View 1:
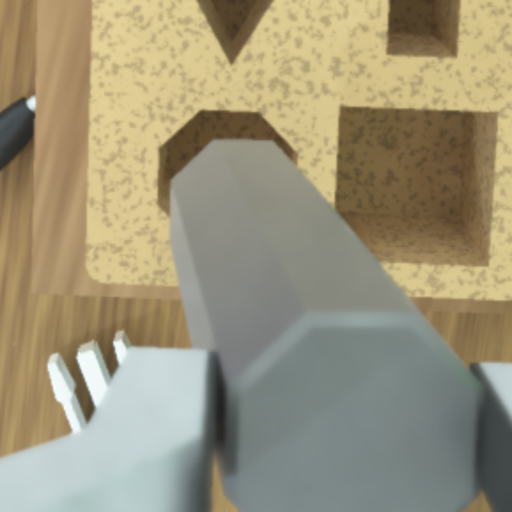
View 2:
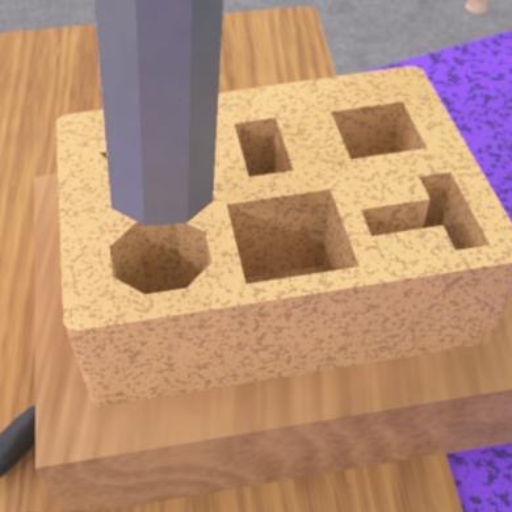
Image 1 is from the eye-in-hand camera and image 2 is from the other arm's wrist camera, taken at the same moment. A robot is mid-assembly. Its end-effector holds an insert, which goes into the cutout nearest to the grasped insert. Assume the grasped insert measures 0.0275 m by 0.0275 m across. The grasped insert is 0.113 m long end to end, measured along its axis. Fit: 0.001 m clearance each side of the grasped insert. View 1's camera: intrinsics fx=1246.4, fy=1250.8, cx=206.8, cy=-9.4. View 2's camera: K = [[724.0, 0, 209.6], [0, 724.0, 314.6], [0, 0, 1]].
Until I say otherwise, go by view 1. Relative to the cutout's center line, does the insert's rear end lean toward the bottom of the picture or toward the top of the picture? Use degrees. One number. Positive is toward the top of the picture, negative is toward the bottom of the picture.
4

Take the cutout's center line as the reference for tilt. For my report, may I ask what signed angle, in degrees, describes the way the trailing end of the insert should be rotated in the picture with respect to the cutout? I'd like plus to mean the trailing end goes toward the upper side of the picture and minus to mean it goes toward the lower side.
-4°

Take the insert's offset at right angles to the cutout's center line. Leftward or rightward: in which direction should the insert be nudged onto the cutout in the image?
Leftward

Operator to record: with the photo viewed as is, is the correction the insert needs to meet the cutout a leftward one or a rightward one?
Leftward
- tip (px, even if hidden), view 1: (240, 209)
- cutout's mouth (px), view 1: (227, 179)
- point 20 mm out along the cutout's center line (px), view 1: (226, 205)
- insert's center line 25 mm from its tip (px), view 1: (255, 240)
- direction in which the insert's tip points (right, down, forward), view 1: [-0.08, -0.04, 1.00]
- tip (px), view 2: (160, 195)
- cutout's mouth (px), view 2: (160, 254)
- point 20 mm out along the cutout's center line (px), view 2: (152, 205)
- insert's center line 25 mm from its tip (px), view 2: (159, 115)
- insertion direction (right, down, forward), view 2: [0.06, 0.61, 0.79]
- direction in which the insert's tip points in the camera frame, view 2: [-0.04, 0.67, 0.74]
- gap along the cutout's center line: 23.2 mm
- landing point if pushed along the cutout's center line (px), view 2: (168, 252)
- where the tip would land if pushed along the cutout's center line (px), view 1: (239, 178)

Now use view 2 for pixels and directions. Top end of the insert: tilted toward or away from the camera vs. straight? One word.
away

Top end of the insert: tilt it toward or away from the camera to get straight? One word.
toward
